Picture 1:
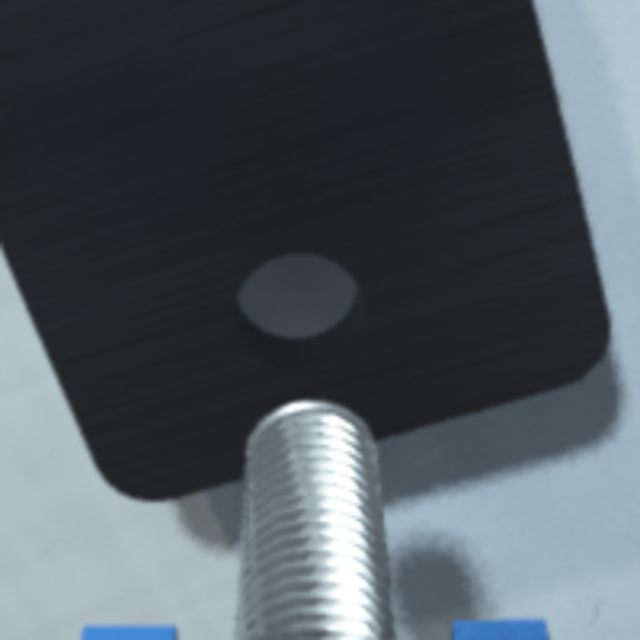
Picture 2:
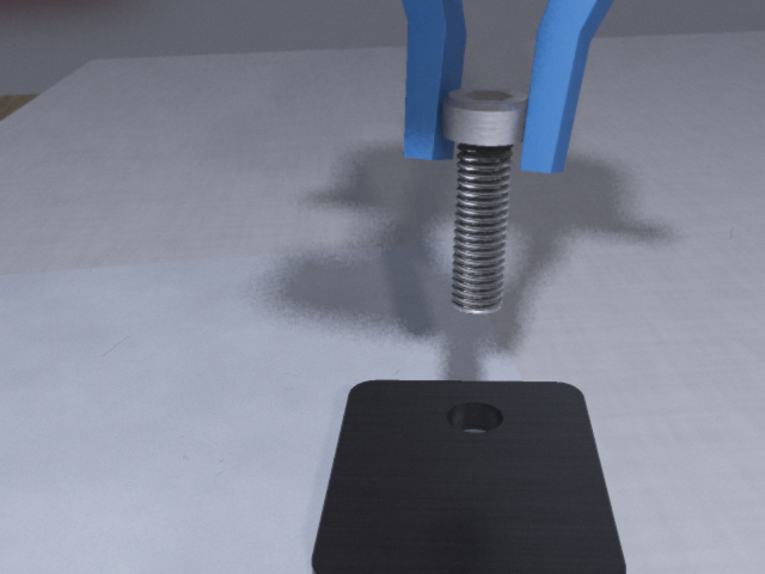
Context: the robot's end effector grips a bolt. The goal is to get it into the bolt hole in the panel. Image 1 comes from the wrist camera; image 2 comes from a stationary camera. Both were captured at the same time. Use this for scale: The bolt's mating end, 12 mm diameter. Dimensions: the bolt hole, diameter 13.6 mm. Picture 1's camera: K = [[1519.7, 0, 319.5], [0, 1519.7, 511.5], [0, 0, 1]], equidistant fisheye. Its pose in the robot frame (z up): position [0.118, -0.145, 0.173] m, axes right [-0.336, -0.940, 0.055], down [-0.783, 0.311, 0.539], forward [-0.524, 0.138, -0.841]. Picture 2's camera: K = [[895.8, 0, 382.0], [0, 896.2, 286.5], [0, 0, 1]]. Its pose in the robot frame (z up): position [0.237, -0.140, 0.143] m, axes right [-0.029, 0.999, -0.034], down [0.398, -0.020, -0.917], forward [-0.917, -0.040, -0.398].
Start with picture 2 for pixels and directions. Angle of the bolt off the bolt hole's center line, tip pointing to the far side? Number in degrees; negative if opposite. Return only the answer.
1
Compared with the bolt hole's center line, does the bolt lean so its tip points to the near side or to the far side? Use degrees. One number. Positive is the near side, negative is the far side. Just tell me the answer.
-1
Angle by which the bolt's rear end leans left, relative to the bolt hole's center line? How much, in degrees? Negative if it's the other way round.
-2
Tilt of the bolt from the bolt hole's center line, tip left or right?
Left
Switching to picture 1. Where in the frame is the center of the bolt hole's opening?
(299, 313)
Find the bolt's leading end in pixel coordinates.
(312, 456)
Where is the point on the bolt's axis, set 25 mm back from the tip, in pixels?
(314, 626)
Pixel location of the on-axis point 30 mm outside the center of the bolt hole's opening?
(314, 457)
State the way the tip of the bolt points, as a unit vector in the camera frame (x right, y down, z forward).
[-0.01, -0.54, 0.84]
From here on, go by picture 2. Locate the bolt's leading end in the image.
(476, 304)
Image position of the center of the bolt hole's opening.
(474, 416)
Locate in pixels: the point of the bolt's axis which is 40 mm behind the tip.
(486, 131)
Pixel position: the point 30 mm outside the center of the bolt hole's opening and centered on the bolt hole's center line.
(475, 303)
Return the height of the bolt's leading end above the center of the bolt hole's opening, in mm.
29.8 mm
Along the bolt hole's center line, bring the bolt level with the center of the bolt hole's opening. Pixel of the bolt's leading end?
(475, 417)
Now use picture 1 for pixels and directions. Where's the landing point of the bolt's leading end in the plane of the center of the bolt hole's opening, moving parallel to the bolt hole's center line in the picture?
(297, 313)
